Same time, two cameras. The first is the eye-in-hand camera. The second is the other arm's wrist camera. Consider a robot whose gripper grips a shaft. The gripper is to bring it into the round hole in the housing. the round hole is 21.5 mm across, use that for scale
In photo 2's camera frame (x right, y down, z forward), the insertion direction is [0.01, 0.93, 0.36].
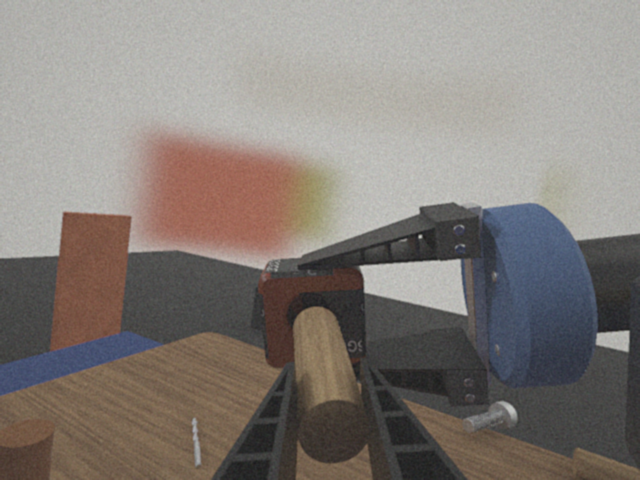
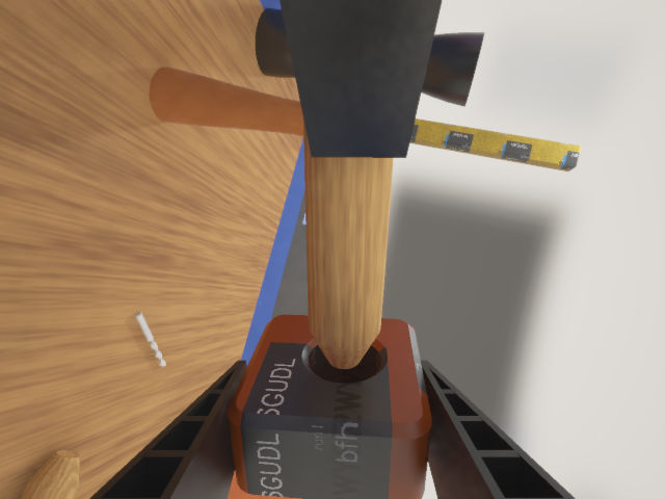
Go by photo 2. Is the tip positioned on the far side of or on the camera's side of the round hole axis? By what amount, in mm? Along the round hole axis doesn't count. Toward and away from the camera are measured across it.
Camera's side, 2.3 mm
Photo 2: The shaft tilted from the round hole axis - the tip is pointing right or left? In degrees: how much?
Left, 1°
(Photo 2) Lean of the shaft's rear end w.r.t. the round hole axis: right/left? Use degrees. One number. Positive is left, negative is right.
-1
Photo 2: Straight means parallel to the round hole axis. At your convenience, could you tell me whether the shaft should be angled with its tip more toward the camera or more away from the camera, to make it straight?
Toward
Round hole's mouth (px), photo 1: (309, 316)
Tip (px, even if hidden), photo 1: (313, 317)
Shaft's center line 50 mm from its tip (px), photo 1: (324, 377)
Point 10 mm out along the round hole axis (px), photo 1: (308, 326)
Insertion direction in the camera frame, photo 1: [-0.01, -0.23, 0.97]
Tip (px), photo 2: (343, 357)
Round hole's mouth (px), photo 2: (344, 353)
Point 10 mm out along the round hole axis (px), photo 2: (344, 324)
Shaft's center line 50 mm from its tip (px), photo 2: (347, 187)
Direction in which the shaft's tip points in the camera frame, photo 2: [-0.01, 0.90, 0.44]
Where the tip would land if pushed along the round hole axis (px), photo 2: (343, 358)
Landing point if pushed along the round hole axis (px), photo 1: (313, 316)
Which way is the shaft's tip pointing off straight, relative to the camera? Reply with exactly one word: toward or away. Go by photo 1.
away
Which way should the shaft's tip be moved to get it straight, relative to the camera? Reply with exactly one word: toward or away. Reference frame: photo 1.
toward
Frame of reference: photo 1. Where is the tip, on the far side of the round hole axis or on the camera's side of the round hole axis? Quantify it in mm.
Camera's side, 0.1 mm
